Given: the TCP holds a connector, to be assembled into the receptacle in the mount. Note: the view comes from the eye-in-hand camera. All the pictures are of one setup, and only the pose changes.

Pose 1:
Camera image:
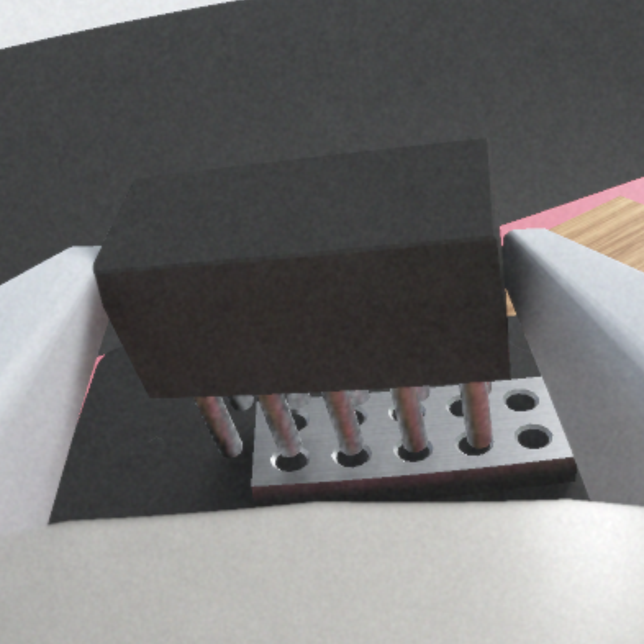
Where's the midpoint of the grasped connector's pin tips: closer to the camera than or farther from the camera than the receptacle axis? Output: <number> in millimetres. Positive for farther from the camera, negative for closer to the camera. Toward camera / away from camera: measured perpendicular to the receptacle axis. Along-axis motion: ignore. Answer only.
-3

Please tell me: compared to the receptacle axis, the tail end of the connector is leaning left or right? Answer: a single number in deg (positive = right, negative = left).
-7.5

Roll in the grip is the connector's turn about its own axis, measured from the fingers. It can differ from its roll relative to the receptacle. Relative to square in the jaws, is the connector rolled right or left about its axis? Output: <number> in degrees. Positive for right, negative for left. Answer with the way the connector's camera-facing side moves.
-9.3

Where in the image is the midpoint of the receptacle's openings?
(410, 429)

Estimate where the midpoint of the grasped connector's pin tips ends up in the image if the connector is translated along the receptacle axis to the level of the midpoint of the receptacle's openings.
(356, 446)

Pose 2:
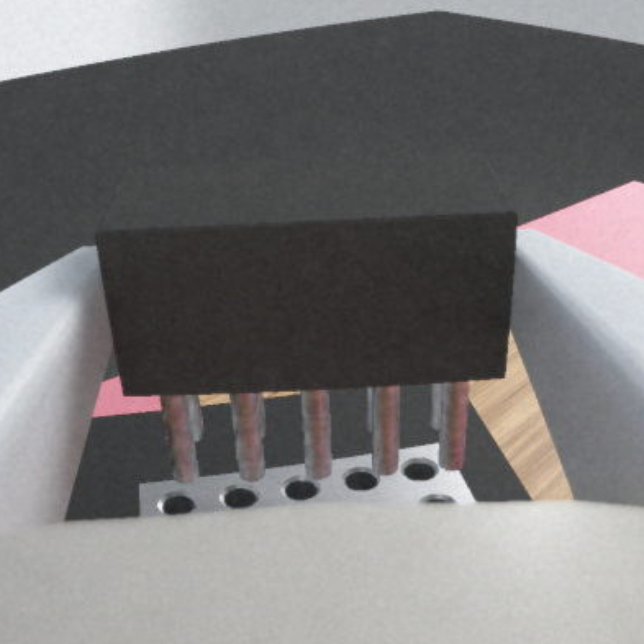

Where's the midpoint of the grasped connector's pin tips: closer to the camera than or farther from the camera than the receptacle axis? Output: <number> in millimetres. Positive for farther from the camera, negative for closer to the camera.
+3

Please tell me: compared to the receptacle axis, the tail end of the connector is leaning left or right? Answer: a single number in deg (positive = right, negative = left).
-0.4

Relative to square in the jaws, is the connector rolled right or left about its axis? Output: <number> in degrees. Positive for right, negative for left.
0.0

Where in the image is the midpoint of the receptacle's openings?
(306, 507)

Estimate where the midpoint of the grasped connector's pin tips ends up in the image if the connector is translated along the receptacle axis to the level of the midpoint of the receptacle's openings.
(319, 493)

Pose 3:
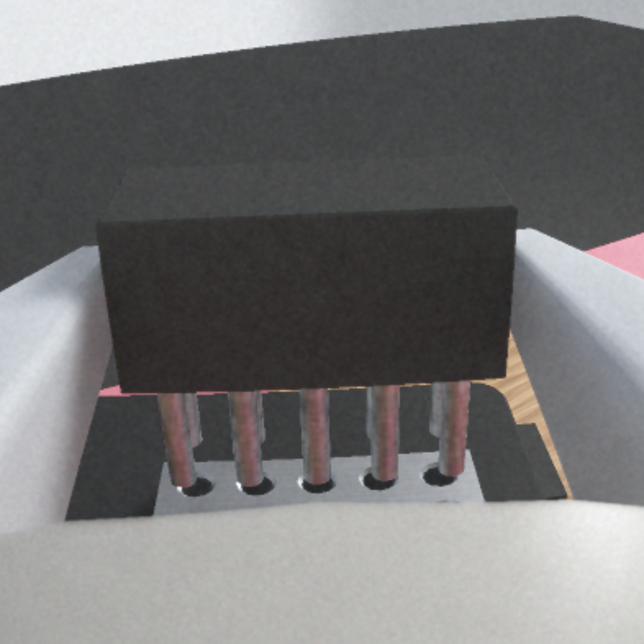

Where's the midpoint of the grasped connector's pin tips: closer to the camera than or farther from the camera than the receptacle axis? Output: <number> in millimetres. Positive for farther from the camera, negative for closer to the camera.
0

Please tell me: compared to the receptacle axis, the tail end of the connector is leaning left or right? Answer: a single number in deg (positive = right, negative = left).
0.0

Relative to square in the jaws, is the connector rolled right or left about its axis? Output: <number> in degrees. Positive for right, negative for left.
0.0

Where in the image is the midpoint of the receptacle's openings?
(318, 500)

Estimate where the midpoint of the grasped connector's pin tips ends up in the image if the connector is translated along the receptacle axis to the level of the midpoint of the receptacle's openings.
(318, 500)

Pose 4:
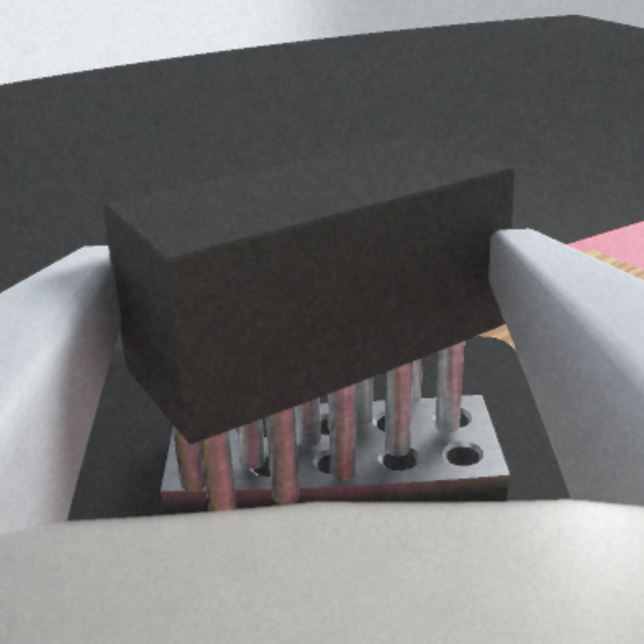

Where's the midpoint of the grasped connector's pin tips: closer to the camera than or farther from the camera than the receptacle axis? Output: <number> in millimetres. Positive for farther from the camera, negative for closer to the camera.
-4

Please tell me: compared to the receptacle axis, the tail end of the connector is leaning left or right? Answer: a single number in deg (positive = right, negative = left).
0.0

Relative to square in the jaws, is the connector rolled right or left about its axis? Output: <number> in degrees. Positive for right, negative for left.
+30.8

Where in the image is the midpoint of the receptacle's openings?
(332, 442)

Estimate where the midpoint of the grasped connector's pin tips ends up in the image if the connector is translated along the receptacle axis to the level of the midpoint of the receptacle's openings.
(325, 461)

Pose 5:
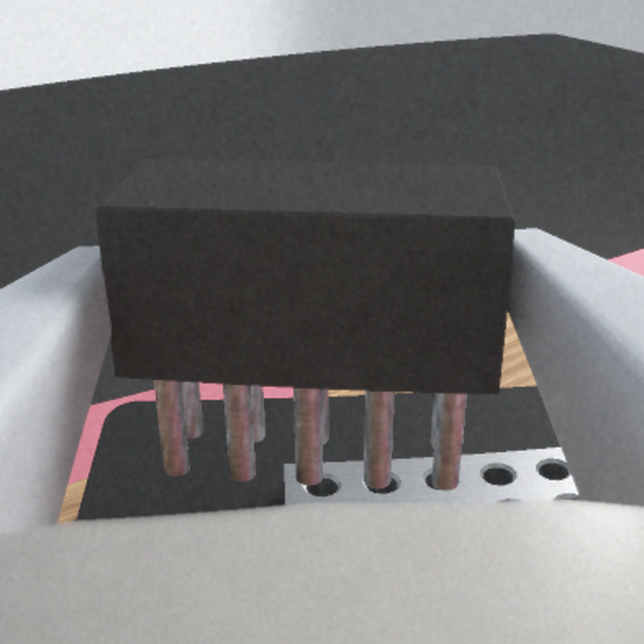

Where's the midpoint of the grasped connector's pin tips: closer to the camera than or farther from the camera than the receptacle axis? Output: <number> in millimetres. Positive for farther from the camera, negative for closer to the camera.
-4

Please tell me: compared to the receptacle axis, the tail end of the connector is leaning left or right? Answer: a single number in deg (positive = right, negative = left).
0.0

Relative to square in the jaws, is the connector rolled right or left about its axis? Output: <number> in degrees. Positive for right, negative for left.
-7.0

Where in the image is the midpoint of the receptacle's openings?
(446, 496)

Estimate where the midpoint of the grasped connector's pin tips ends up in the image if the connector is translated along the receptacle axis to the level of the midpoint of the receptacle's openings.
(313, 511)

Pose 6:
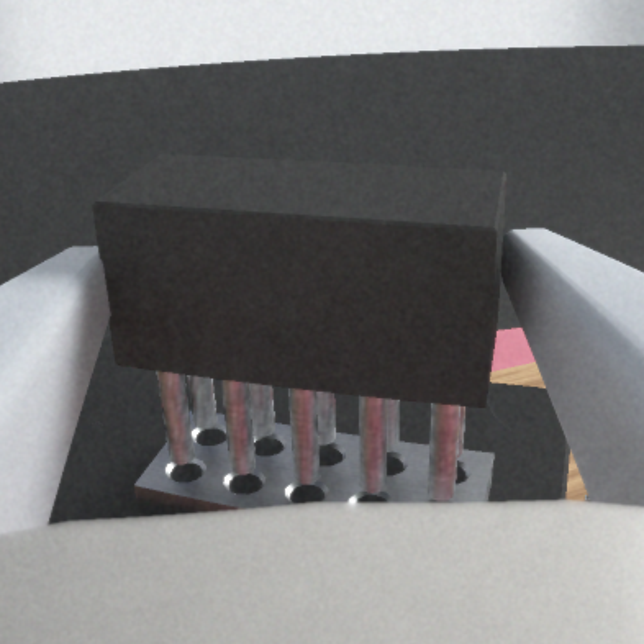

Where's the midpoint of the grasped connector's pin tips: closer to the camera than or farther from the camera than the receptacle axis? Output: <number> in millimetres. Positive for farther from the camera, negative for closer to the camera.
0

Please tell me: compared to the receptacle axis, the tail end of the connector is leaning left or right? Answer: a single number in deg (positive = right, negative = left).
0.0

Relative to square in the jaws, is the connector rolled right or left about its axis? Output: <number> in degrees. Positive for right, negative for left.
-16.1

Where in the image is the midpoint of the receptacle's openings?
(316, 472)

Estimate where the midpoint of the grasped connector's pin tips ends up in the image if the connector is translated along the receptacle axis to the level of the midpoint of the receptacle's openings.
(316, 472)
